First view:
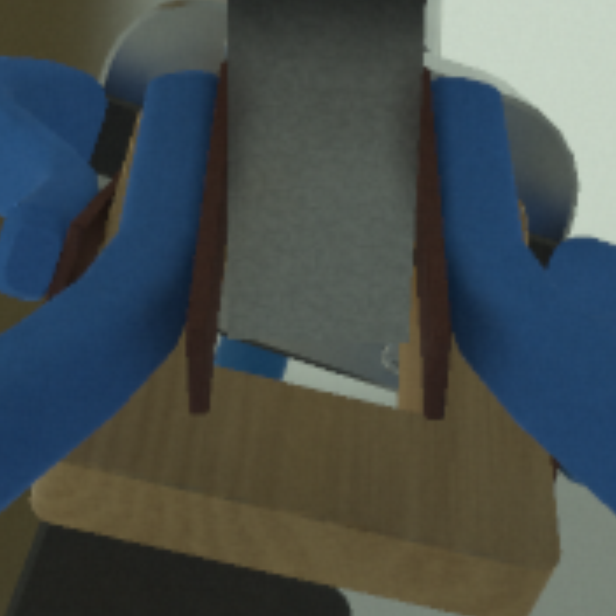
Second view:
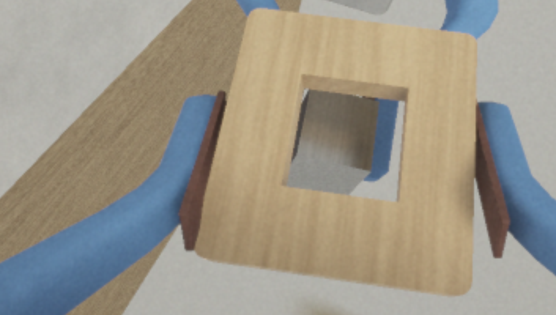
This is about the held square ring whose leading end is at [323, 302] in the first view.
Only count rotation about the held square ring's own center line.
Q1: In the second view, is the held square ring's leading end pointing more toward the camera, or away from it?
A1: Away
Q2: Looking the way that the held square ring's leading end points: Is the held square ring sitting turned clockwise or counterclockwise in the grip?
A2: Clockwise
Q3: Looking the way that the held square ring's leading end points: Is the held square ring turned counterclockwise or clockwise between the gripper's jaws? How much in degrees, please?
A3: Clockwise, 6 degrees
